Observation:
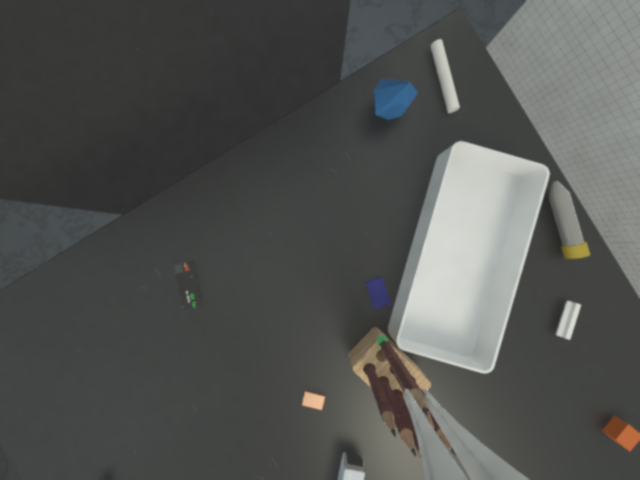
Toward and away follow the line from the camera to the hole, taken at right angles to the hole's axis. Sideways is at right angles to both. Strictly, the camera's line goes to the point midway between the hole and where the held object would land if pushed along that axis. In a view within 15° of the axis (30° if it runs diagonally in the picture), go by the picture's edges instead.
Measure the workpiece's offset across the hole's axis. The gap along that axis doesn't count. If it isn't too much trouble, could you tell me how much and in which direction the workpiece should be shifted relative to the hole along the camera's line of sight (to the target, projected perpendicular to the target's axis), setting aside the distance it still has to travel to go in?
15.0 mm away from the camera
